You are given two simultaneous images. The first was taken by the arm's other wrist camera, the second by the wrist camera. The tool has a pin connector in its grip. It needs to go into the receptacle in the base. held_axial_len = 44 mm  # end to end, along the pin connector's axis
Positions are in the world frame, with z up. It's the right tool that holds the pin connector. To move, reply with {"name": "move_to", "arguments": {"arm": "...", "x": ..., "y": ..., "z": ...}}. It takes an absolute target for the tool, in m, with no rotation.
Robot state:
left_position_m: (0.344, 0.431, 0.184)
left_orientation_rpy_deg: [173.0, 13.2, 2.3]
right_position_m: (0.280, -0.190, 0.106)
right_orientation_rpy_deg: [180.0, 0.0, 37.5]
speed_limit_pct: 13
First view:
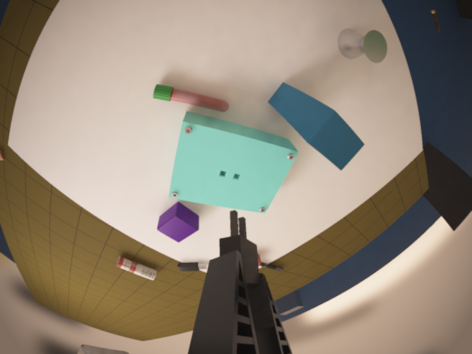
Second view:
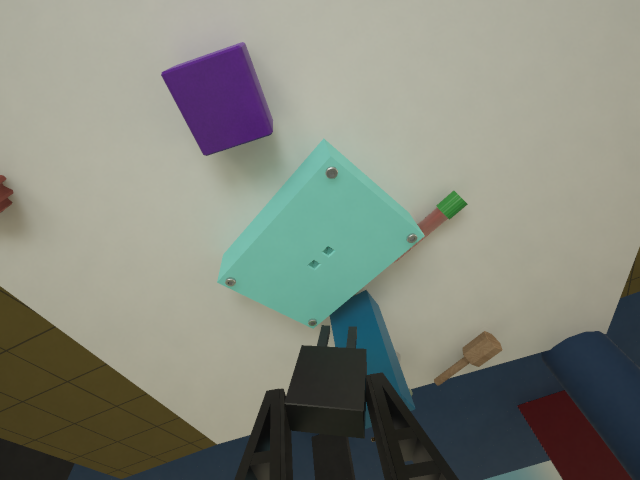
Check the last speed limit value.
13%
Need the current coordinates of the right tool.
(0.280, -0.190, 0.106)
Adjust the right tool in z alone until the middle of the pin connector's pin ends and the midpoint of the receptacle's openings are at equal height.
{"name": "move_to", "arguments": {"arm": "right", "x": 0.280, "y": -0.190, "z": 0.058}}
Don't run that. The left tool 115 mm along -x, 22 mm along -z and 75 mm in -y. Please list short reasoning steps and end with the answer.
Now at (0.344, 0.431, 0.184)
Move by (-0.115, -0.075, -0.022)
x: 0.344 - 0.115 = 0.229
y: 0.431 - 0.075 = 0.356
z: 0.184 - 0.022 = 0.162
Answer: {"name": "move_to", "arguments": {"arm": "left", "x": 0.229, "y": 0.356, "z": 0.162}}
